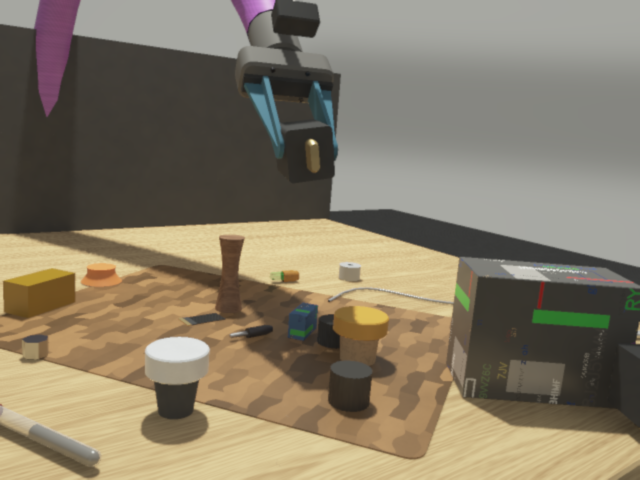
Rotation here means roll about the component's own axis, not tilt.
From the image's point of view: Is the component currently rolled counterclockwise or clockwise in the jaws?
Counterclockwise

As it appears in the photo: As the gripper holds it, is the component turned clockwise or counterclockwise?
Counterclockwise
